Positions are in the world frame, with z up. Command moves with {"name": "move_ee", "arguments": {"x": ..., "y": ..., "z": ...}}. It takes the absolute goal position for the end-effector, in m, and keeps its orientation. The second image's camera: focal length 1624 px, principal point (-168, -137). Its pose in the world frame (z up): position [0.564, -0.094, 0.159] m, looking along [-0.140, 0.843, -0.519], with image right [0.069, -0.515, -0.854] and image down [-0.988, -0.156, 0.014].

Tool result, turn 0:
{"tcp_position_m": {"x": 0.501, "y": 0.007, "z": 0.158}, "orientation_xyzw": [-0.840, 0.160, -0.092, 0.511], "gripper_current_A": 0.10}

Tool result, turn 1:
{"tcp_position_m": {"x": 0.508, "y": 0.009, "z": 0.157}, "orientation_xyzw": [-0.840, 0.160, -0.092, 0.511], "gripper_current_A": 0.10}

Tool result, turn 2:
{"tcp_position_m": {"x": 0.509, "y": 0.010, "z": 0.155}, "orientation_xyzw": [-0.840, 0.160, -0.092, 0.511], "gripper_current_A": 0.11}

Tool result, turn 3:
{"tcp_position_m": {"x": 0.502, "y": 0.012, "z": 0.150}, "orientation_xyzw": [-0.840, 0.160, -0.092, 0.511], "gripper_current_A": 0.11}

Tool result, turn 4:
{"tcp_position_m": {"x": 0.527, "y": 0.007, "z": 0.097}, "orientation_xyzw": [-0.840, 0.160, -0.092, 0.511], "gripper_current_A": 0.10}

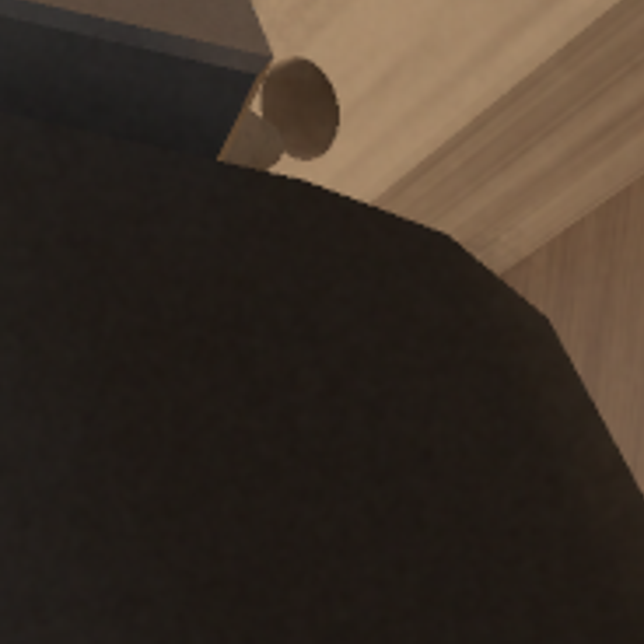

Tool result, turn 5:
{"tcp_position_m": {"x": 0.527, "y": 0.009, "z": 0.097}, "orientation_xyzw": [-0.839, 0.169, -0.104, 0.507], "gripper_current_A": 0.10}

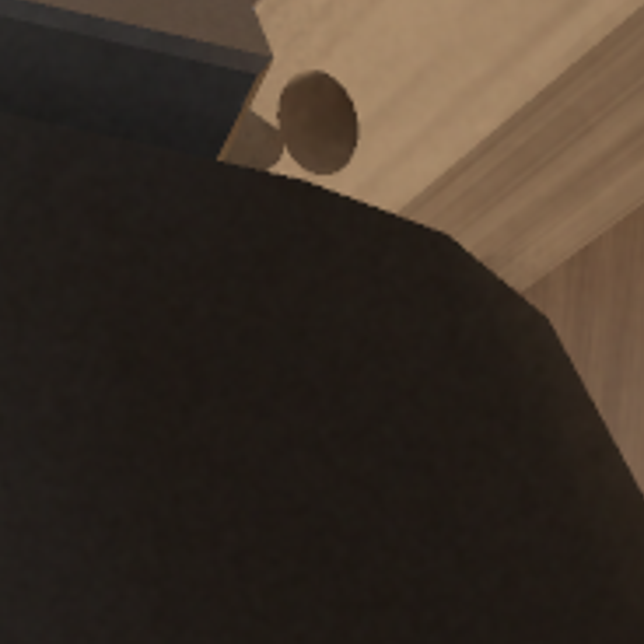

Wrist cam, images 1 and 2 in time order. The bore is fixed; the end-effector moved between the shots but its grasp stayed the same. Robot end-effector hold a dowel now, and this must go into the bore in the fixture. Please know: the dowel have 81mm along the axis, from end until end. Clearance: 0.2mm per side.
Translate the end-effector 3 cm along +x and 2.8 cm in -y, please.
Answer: {"name": "move_ee", "arguments": {"x": 0.557, "y": -0.019, "z": 0.097}}
